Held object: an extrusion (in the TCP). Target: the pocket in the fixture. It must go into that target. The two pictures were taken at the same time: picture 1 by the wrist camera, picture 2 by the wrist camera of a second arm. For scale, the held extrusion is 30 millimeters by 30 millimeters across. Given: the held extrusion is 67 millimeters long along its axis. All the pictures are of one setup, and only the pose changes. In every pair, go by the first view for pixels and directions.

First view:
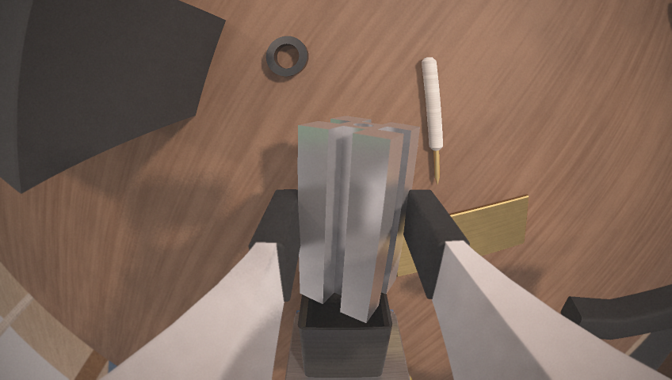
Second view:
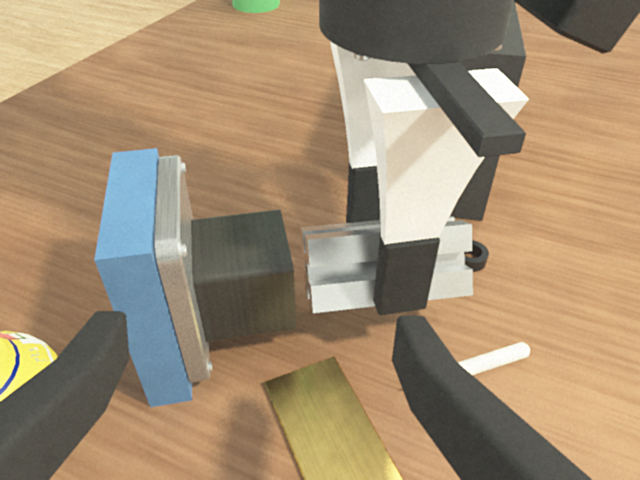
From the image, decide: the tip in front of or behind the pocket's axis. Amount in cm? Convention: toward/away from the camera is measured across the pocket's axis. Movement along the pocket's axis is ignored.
0.11 cm in front
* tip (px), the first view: [350, 287]
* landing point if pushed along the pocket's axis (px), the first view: [349, 299]

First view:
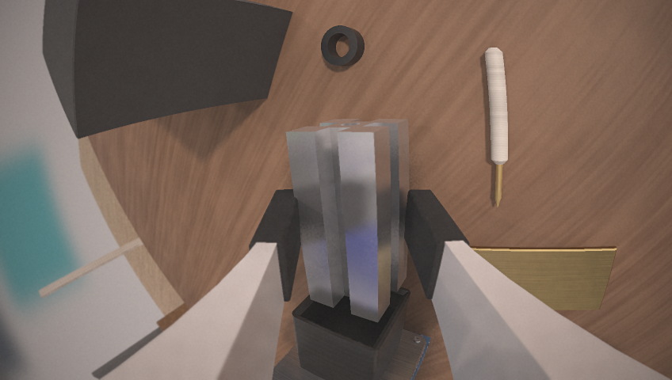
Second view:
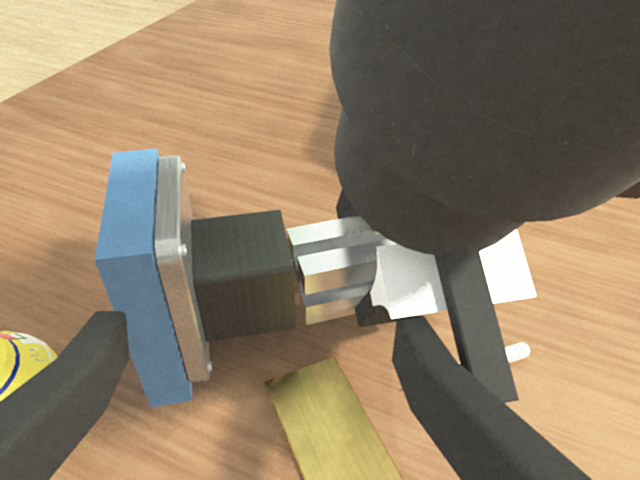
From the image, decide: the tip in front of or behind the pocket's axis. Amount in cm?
0.54 cm behind
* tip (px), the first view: [360, 288]
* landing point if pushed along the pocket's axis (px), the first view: [359, 294]
